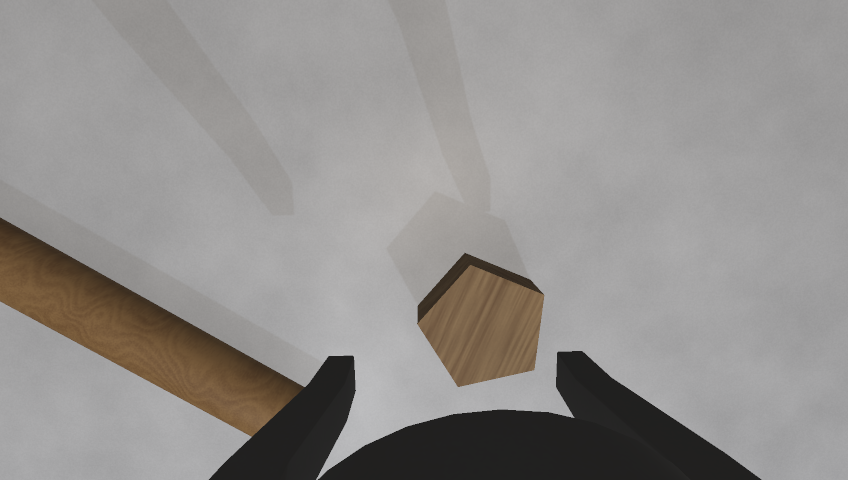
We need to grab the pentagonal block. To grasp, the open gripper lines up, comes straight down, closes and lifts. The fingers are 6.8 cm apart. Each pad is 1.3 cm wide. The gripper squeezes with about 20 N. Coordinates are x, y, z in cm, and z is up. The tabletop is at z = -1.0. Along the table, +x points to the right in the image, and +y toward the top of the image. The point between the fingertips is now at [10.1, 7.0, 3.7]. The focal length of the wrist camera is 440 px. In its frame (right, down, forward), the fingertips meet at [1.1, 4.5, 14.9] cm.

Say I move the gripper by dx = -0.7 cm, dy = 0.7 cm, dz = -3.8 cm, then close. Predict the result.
A finger hits the pentagonal block on the way in.

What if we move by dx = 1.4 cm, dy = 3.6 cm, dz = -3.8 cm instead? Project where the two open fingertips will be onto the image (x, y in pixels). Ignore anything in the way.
[401, 247] and [568, 243]

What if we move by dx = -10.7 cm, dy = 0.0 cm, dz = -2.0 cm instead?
[82, 349] and [261, 346]

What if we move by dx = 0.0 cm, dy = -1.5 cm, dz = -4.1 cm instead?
[370, 360] and [526, 357]

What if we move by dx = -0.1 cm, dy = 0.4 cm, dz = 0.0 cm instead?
[352, 361] and [555, 357]
